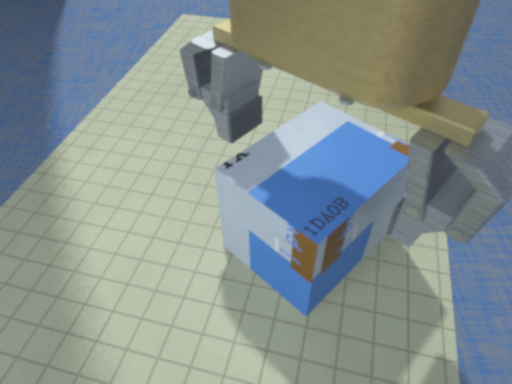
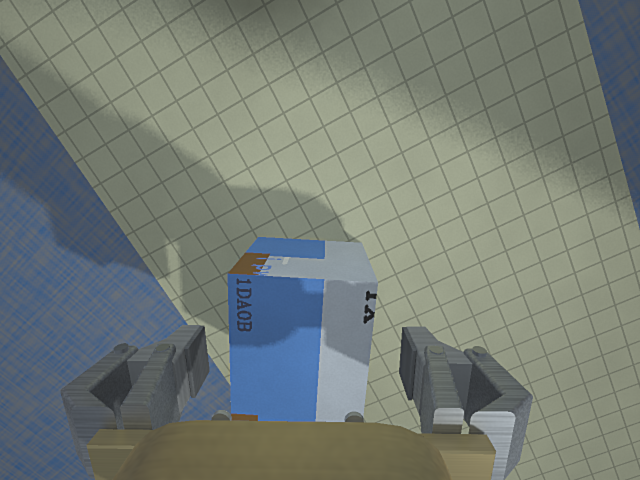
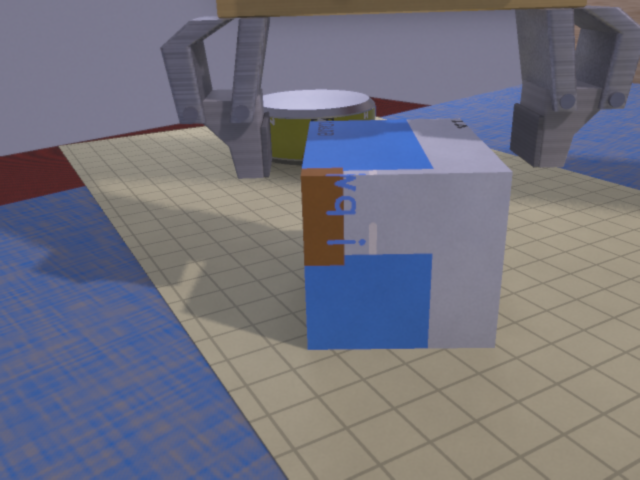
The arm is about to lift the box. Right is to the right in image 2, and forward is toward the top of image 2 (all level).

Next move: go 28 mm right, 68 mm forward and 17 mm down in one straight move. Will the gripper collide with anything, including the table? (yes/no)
yes
